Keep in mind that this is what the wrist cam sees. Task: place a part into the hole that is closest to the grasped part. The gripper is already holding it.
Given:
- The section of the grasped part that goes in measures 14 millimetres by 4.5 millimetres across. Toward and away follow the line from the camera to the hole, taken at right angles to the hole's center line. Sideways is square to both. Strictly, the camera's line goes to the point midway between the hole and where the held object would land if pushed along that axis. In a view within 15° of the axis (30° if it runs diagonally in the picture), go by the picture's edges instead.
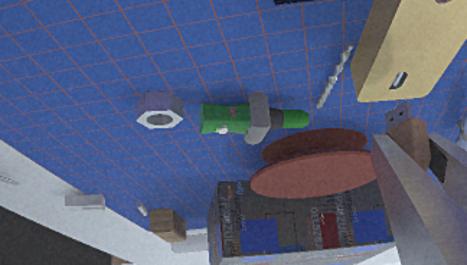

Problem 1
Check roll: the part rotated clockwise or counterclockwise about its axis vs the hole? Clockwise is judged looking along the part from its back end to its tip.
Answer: clockwise
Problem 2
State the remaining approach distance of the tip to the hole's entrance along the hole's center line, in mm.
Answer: 11 mm
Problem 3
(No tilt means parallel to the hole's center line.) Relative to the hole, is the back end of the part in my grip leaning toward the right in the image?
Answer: No
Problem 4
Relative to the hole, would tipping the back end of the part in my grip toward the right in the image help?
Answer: Yes
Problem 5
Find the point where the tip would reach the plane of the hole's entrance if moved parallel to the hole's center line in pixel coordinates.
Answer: (393, 84)
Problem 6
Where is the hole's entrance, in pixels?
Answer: (398, 81)
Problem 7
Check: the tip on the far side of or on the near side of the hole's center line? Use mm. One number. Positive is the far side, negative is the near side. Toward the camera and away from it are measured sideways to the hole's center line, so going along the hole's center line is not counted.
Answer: +1
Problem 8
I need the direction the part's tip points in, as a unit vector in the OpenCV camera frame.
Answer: [0.00, -0.89, 0.45]
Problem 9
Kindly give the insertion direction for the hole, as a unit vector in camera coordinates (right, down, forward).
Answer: [-0.08, -0.89, 0.44]
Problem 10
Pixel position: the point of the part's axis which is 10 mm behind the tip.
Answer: (402, 130)
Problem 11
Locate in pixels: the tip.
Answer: (399, 108)
